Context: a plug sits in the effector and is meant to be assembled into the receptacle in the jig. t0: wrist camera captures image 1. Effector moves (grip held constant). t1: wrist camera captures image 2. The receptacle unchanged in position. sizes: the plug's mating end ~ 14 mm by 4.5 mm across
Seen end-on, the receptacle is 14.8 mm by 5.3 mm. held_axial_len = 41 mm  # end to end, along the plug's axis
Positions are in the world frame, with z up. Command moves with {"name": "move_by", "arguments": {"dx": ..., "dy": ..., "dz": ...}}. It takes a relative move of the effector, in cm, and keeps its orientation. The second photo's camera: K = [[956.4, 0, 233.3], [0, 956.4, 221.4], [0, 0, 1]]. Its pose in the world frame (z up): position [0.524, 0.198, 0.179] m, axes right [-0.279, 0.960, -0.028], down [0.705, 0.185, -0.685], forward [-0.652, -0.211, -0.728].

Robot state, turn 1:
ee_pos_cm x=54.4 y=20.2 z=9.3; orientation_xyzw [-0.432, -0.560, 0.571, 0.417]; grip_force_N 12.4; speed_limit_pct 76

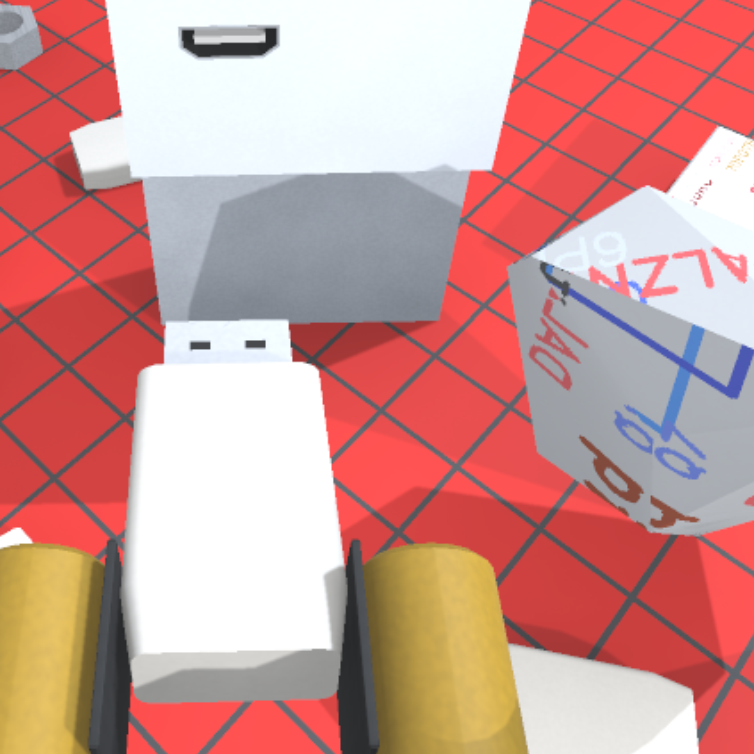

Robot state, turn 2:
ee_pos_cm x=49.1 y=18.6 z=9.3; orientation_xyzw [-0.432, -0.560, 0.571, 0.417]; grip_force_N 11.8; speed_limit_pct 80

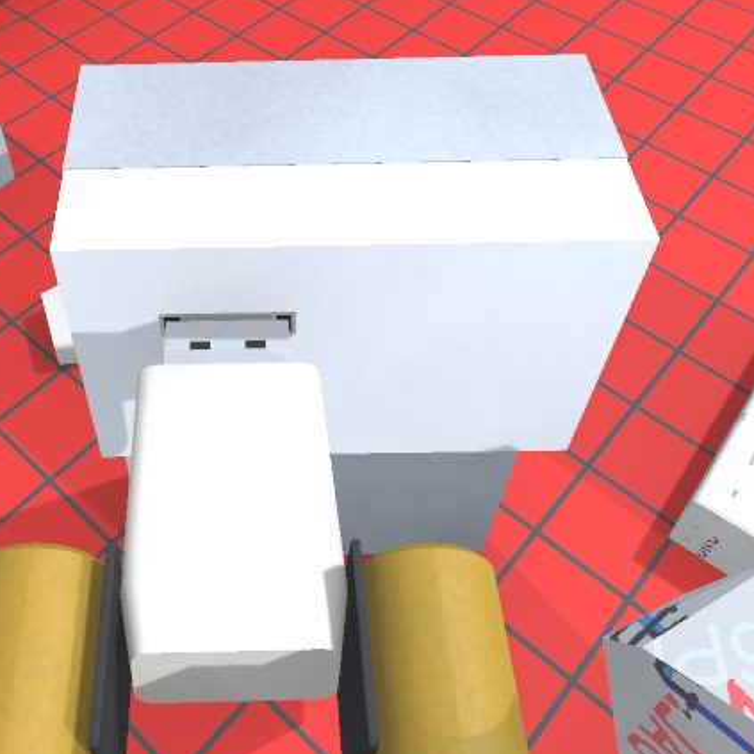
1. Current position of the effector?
x=49.1 y=18.6 z=9.3
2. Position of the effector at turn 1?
x=54.4 y=20.2 z=9.3
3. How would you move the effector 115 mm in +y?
{"name": "move_by", "arguments": {"dx": 0.0, "dy": 11.5, "dz": 0.0}}
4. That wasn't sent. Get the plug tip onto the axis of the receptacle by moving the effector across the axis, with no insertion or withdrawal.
{"name": "move_by", "arguments": {"dx": 0.0, "dy": 0.0, "dz": 0.0}}
